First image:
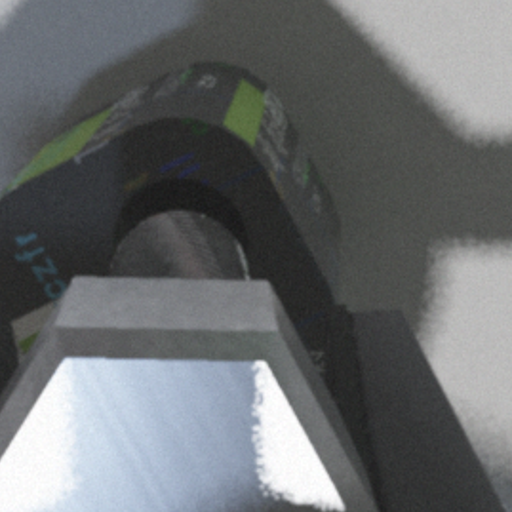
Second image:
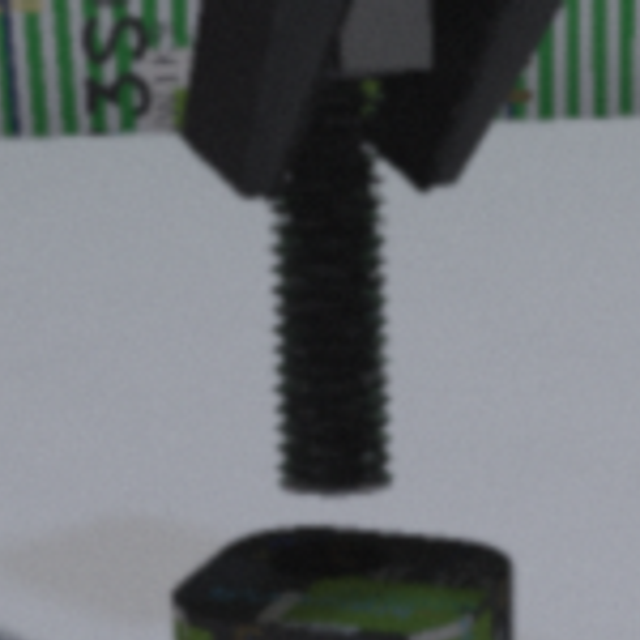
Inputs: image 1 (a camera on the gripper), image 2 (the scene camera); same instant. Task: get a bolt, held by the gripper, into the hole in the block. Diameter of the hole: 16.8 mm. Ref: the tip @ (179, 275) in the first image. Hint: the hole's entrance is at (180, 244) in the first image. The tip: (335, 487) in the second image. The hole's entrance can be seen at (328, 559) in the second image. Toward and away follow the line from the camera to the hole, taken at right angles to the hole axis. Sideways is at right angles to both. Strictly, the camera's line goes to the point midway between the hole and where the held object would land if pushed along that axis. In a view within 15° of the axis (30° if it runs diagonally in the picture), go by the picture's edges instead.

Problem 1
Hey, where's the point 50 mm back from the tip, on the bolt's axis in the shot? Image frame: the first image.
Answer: (168, 424)
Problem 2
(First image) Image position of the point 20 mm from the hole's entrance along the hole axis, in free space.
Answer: (157, 301)
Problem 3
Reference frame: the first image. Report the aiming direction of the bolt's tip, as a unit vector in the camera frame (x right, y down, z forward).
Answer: [-0.06, -0.11, 0.99]
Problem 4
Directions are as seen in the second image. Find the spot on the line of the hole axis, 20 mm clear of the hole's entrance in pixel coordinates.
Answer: (322, 414)
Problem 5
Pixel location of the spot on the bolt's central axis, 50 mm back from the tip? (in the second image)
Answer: (324, 96)
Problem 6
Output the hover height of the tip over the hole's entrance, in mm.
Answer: 9.9 mm
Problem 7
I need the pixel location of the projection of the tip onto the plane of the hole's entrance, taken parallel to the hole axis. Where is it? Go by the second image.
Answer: (338, 558)
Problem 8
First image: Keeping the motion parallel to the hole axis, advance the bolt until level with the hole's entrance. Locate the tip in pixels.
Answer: (189, 249)
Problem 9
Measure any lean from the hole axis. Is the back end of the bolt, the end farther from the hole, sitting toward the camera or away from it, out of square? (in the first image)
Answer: Toward the camera
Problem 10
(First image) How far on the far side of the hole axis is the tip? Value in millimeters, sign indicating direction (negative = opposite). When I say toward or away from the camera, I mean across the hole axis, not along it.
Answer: 0.1
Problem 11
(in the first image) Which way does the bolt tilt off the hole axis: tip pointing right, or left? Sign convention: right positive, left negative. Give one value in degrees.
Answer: -4
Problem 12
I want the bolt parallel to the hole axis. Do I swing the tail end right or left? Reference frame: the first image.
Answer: Left
